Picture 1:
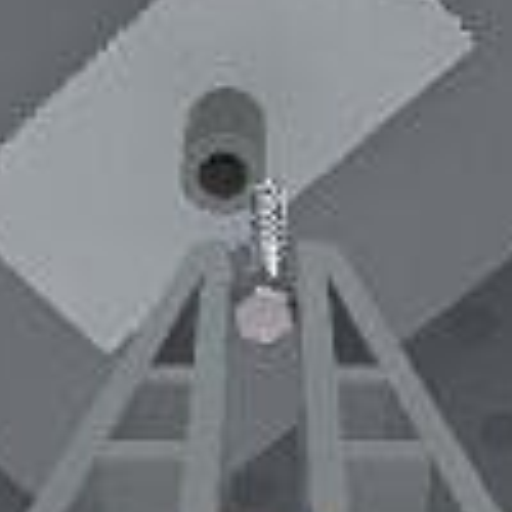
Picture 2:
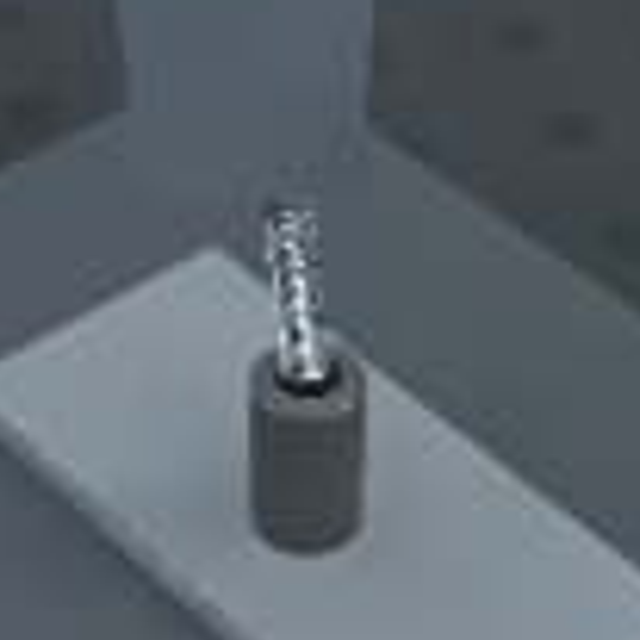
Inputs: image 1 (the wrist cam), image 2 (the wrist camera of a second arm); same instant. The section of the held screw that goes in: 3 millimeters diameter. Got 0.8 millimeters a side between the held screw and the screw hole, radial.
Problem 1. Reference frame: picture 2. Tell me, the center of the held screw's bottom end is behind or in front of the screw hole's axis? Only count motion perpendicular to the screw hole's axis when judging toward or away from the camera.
In front

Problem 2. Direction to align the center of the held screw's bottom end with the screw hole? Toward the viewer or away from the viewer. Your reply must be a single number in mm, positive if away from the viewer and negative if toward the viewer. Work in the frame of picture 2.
4.0
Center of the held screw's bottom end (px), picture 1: (267, 193)
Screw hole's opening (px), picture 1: (223, 175)
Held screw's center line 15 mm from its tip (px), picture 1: (264, 282)
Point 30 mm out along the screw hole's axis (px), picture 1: (211, 336)
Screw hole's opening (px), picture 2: (307, 375)
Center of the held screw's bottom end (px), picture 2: (305, 367)
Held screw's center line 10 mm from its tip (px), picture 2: (293, 241)
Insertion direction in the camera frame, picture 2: [0.04, 0.65, 0.76]
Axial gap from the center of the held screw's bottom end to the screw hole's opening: 4.2 mm
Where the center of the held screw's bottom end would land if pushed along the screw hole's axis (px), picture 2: (305, 417)
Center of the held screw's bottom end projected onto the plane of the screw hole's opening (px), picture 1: (267, 175)

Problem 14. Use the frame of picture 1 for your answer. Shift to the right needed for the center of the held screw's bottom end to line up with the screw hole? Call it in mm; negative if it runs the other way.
-4.0
